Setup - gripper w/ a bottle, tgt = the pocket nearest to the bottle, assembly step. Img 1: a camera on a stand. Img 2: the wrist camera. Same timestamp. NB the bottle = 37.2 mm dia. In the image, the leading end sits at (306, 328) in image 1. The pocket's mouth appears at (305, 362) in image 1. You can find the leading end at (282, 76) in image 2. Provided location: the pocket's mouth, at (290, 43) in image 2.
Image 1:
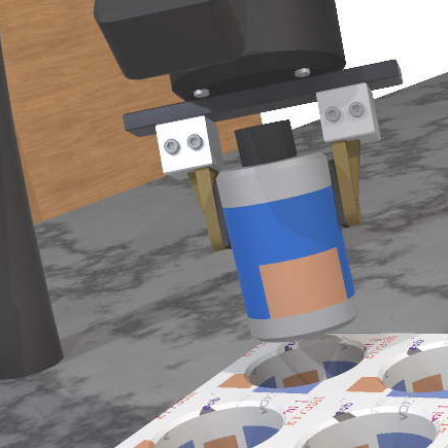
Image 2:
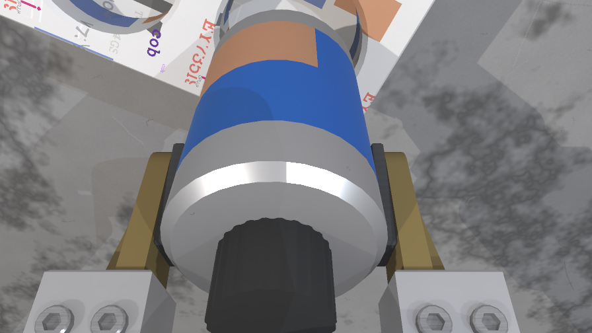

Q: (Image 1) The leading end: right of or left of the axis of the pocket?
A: Right
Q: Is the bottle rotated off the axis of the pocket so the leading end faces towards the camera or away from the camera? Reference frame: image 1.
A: Towards
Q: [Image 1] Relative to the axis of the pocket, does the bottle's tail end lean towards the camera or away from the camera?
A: Away
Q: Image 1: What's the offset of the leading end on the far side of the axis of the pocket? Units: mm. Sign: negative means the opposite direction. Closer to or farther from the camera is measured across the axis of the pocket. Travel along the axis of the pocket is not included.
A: +4.9
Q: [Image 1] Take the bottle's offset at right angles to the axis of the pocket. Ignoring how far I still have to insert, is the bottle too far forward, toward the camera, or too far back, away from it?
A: It's too far back.
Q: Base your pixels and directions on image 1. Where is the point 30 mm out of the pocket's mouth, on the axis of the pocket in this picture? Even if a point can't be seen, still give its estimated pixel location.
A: (287, 278)
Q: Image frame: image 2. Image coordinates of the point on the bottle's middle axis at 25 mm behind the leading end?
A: (279, 133)
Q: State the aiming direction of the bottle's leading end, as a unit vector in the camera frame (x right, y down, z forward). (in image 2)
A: [0.00, -0.66, 0.75]
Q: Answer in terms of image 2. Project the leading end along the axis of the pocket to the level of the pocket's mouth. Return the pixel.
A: (284, 62)
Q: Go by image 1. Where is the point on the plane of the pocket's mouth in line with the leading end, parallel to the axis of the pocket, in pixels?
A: (312, 355)
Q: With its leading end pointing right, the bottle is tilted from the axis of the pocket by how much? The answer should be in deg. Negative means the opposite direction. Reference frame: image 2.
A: -2.2
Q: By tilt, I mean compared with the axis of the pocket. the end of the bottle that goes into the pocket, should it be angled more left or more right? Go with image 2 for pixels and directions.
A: right
